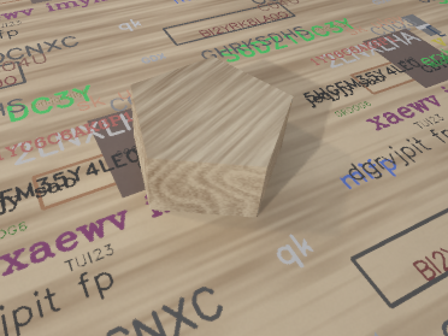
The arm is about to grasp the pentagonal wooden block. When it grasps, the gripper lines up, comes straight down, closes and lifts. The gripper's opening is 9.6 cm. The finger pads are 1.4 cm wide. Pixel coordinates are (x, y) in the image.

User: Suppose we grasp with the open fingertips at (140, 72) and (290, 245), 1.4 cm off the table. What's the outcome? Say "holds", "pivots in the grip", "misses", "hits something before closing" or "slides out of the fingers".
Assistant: holds
